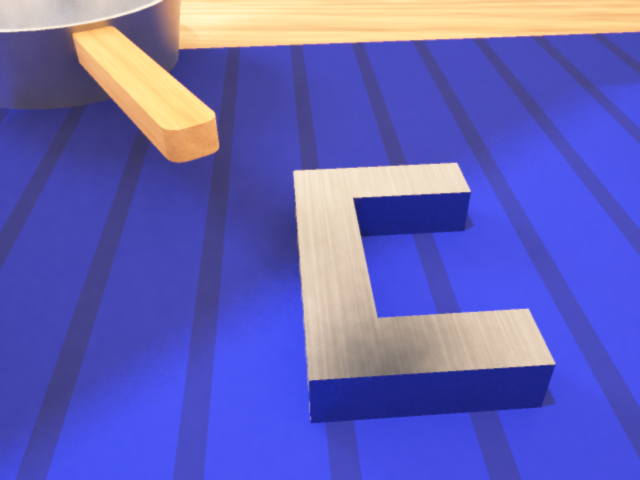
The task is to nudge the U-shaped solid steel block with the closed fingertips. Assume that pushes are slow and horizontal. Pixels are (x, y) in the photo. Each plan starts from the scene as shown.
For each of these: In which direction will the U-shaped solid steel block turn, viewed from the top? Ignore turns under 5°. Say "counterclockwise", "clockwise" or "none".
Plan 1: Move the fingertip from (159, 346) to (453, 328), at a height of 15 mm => counterclockwise
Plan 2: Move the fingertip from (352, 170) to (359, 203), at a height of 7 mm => none
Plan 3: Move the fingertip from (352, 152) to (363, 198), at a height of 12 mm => none
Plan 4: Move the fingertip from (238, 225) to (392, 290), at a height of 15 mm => counterclockwise
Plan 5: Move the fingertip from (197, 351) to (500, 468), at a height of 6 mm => counterclockwise
